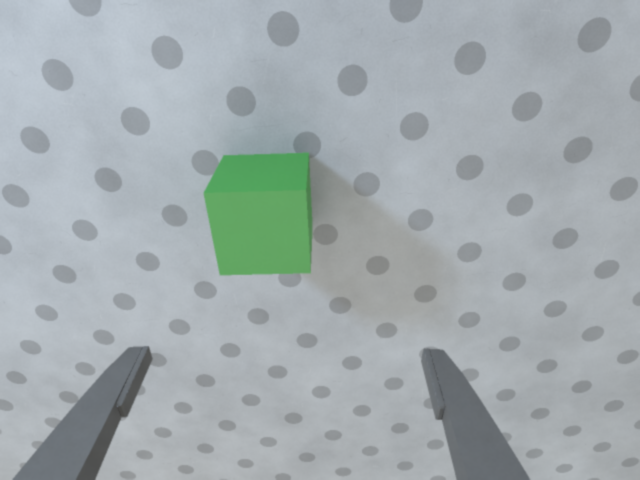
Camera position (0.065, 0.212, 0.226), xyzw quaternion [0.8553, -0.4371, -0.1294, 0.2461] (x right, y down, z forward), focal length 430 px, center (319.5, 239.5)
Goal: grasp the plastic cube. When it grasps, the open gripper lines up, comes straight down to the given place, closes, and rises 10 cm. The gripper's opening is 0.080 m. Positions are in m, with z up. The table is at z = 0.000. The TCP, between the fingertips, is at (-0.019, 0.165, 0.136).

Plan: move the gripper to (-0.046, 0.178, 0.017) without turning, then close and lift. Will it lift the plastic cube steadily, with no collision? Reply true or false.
true
